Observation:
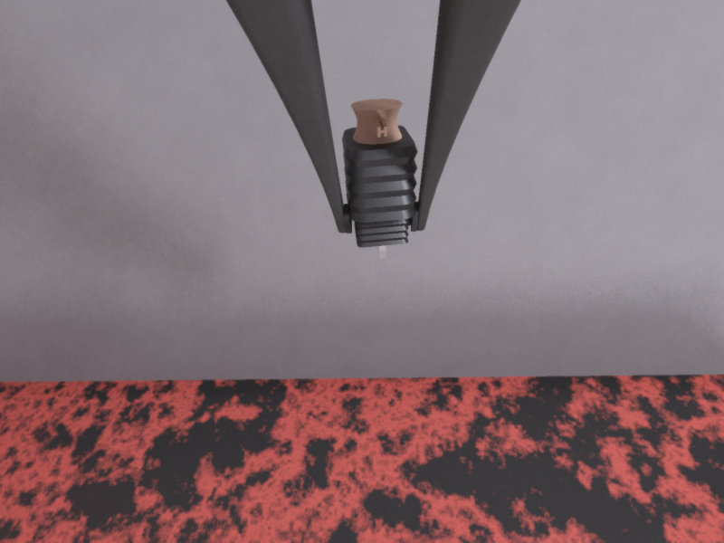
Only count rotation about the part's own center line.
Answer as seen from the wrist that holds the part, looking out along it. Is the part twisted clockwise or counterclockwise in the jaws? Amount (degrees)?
Counterclockwise, 7°

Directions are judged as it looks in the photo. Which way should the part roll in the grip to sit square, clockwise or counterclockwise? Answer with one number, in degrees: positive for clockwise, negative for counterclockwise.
7

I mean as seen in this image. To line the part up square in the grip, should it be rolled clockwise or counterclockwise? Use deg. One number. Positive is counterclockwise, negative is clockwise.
-7

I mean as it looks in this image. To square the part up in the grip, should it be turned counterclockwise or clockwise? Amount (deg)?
Clockwise, 7°
